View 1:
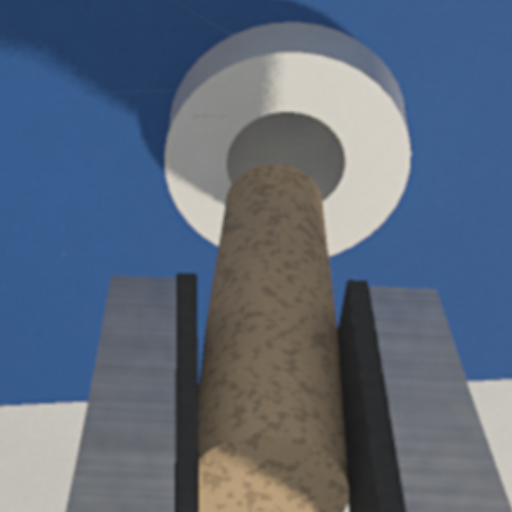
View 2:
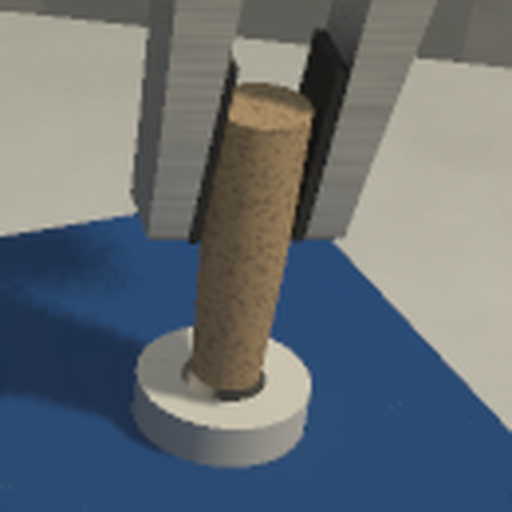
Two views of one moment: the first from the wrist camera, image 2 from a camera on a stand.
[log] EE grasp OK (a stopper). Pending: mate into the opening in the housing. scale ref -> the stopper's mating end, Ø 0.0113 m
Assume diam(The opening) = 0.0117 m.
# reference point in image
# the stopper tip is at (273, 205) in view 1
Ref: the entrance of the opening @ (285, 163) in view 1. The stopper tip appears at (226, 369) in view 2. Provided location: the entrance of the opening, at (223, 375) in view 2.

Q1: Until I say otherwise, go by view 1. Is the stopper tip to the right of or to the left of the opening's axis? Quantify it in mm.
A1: left, 1.1 mm
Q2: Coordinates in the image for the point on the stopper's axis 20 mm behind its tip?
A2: (270, 330)
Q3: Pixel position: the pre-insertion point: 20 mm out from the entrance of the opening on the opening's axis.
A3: (284, 281)
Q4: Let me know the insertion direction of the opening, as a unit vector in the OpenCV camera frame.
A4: [0.13, -0.62, 0.77]
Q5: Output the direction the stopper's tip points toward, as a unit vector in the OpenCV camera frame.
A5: [0.13, -0.62, 0.77]
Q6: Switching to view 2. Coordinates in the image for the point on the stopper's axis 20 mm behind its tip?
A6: (244, 244)
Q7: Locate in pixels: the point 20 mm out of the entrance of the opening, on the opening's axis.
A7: (241, 253)
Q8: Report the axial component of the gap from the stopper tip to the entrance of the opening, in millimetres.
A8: 3.3 mm
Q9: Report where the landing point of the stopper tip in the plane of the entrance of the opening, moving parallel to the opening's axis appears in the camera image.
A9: (223, 388)
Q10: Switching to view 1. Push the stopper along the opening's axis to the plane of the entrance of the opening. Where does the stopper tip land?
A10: (274, 188)
